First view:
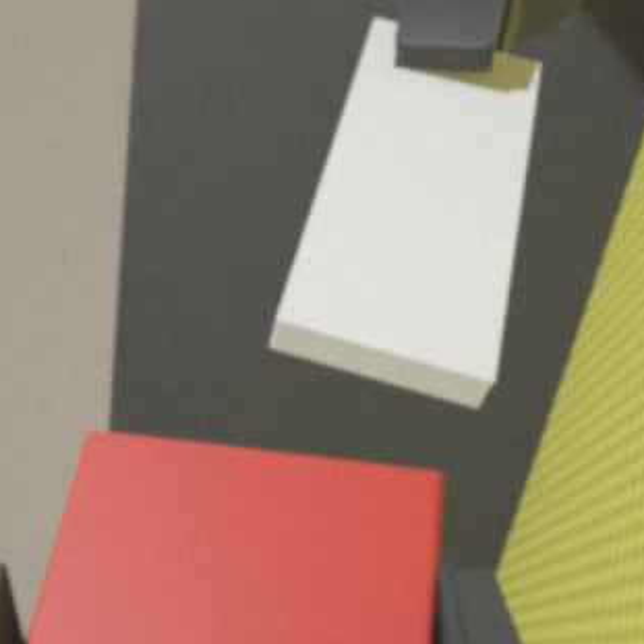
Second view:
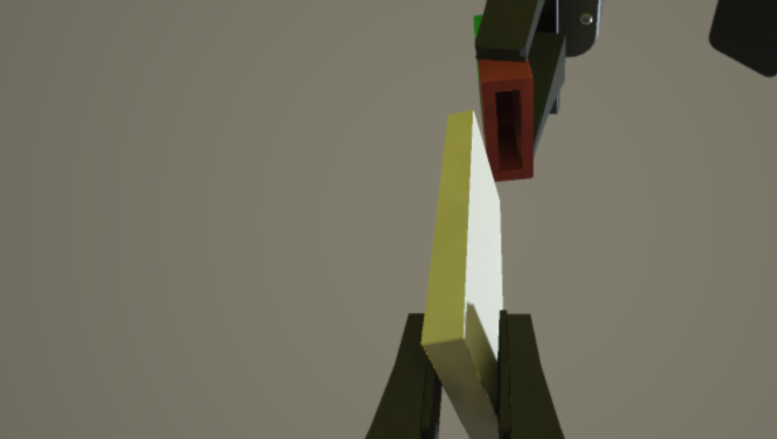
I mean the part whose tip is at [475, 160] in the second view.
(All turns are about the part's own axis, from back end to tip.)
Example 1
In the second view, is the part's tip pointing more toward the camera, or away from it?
Away

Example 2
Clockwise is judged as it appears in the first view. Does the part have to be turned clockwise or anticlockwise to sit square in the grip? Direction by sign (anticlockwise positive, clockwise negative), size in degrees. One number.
14

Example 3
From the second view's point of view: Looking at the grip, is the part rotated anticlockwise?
Yes

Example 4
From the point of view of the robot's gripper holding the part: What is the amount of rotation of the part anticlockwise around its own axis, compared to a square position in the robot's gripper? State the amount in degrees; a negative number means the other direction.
14
